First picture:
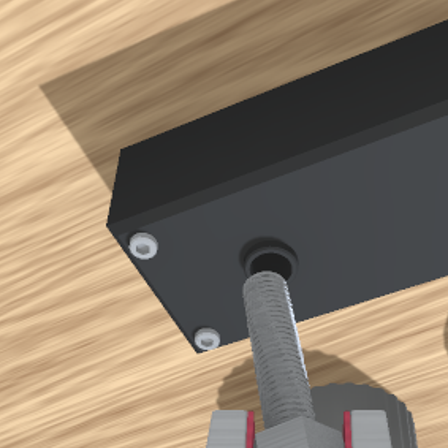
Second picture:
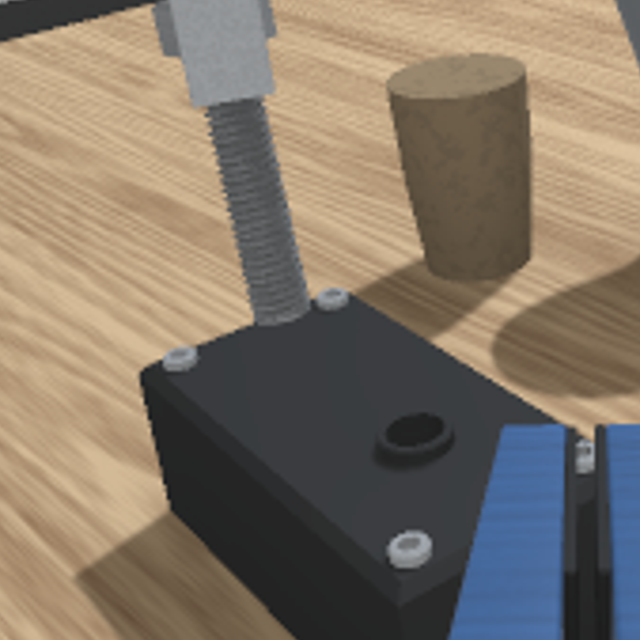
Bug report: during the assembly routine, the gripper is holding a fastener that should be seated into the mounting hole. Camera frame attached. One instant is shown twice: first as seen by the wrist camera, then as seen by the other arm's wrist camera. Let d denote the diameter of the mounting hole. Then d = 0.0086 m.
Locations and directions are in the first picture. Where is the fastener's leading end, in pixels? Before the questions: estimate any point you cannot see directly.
[264, 288]

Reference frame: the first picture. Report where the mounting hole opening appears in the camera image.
[271, 269]

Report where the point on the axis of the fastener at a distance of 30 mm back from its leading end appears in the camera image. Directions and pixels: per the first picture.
[289, 415]

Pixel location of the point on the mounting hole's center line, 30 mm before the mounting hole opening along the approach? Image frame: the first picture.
[271, 378]

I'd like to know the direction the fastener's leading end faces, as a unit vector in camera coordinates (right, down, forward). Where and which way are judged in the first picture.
[-0.15, -0.75, 0.65]

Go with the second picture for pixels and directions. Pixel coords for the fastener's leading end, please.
[282, 313]

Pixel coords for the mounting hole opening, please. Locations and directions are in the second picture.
[414, 429]

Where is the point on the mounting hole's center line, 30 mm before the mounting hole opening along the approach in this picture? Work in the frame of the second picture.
[384, 239]

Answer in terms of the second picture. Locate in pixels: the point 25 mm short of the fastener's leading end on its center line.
[241, 134]

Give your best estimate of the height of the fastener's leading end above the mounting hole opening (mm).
23 mm

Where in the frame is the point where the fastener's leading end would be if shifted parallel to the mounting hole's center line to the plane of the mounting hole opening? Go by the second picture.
[310, 457]

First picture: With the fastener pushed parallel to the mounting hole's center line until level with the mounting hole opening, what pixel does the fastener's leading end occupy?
[265, 208]

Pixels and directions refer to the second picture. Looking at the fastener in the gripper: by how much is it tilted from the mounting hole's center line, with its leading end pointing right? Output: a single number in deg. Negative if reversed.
2

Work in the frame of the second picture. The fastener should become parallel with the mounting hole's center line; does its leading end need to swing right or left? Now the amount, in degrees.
Left, 2°

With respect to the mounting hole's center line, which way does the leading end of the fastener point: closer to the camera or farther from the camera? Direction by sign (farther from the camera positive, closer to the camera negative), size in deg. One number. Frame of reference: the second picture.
-7

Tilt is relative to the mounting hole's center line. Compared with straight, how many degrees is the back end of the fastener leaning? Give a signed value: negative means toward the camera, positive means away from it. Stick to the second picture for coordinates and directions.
+7°

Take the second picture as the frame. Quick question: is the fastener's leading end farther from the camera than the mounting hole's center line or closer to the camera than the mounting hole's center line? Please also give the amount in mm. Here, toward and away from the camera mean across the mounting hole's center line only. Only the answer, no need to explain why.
Closer, 1 mm

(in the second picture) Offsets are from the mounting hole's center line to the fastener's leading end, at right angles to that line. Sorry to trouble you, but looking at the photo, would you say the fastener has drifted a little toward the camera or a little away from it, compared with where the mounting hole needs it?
toward
